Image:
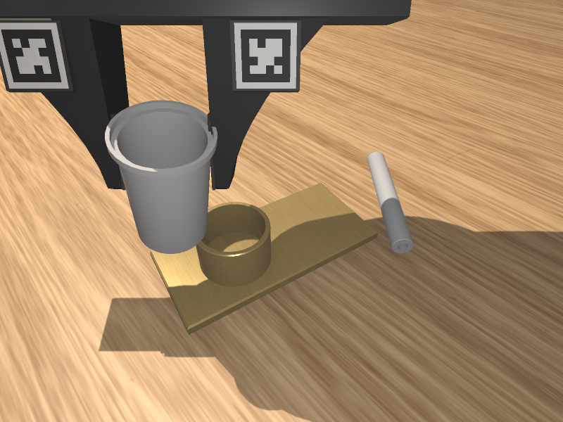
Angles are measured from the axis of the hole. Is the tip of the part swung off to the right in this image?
No.
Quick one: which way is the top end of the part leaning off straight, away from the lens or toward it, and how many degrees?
Toward the lens, 11°
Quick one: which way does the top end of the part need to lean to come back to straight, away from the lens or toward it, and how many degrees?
Away from the lens, 11°
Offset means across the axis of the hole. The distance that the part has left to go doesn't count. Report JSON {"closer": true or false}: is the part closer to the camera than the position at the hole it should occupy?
{"closer": true}
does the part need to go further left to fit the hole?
no
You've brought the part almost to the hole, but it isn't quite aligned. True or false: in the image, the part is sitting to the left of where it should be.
True
